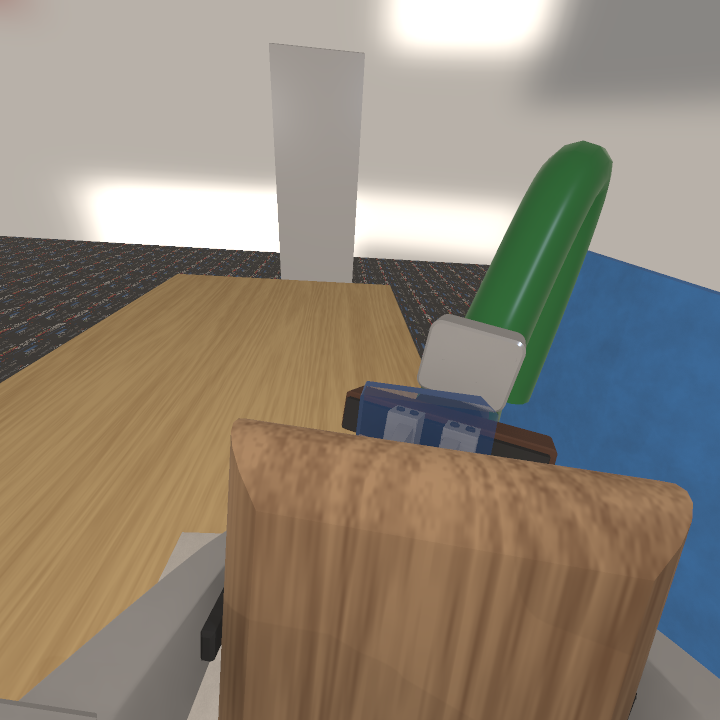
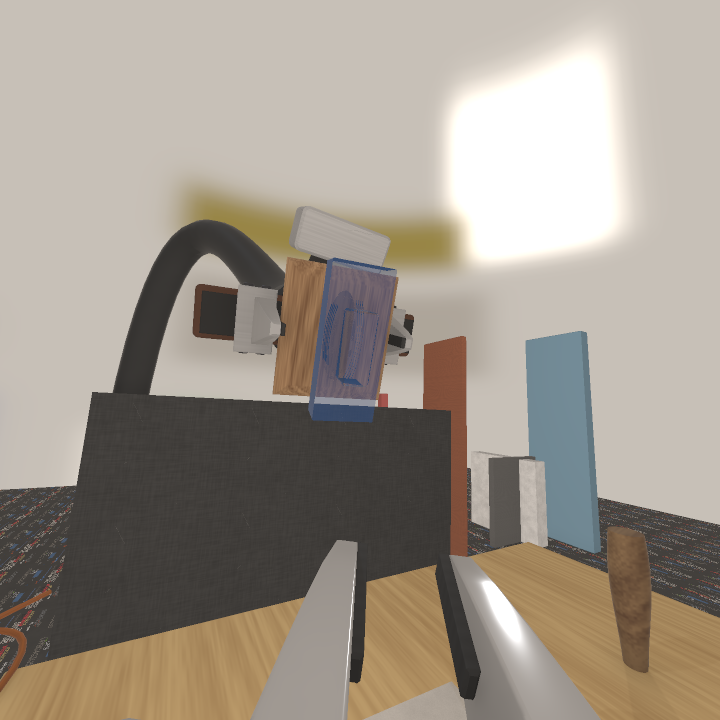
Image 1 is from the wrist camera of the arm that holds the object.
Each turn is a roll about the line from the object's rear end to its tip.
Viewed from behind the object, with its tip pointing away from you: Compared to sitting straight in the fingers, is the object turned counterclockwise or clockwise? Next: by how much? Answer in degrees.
clockwise, 0.1°

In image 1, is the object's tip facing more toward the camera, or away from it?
away
